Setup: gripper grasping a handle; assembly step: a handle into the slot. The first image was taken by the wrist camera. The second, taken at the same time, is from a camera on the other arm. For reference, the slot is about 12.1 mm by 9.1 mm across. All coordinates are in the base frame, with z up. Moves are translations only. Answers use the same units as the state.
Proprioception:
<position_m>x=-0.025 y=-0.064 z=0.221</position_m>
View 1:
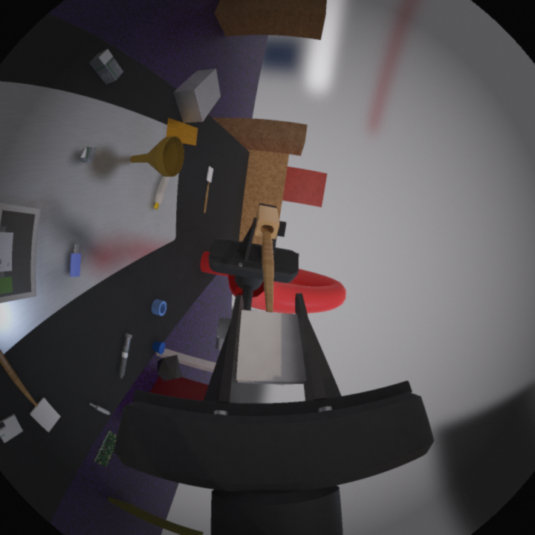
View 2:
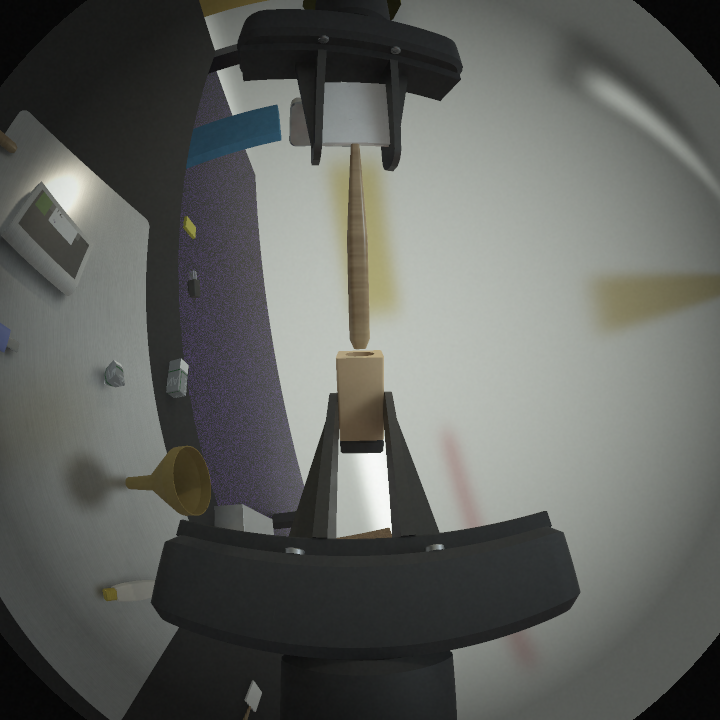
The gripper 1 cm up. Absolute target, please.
x=-0.025 y=-0.064 z=0.231
